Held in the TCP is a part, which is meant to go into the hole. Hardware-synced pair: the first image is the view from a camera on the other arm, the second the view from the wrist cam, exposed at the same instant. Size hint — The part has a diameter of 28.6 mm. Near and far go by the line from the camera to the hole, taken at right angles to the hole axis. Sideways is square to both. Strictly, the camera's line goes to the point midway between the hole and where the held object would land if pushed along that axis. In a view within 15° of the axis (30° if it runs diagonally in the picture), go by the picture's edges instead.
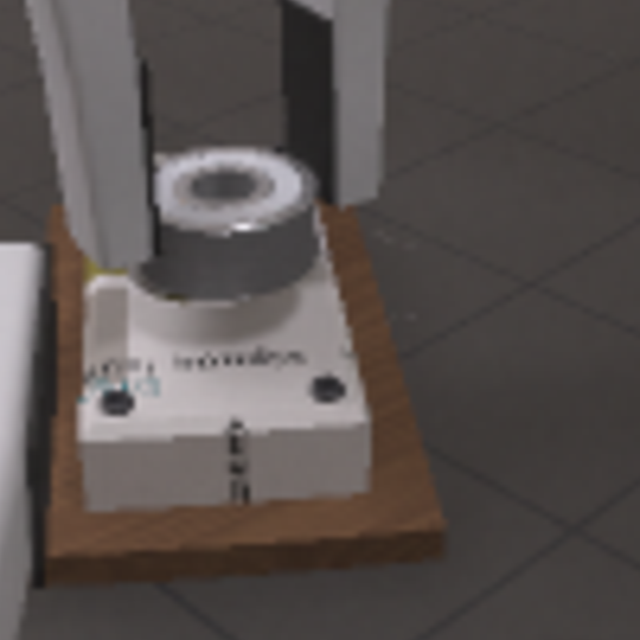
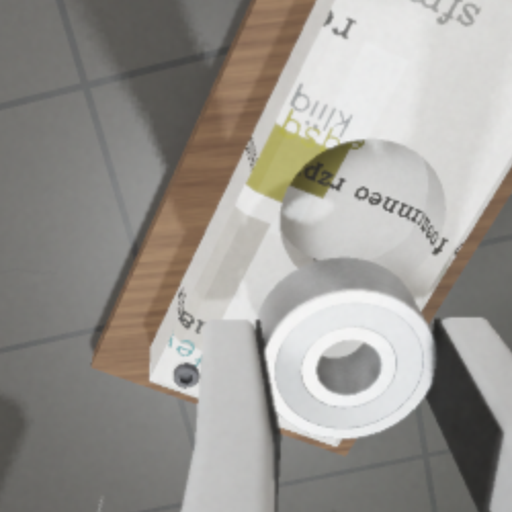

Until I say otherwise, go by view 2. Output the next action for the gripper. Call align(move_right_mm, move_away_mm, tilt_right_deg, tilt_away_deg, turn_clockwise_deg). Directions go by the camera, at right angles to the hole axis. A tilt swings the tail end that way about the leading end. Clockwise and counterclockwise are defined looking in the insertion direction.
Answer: align(11.6, -13.2, 0, 0, 0)
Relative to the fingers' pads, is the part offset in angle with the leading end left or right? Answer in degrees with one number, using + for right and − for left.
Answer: 0
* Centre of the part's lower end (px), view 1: [226, 253]
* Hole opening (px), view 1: [212, 259]
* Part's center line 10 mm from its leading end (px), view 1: [224, 196]
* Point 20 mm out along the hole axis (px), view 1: [206, 152]
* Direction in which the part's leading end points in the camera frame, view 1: [0.06, 0.92, 0.40]
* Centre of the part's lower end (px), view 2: [336, 331]
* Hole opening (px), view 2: [362, 218]
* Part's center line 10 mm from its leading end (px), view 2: [347, 362]
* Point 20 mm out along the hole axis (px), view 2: [387, 268]
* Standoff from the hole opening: 10.6 mm
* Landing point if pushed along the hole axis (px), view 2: [326, 301]
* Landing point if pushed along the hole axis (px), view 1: [229, 312]
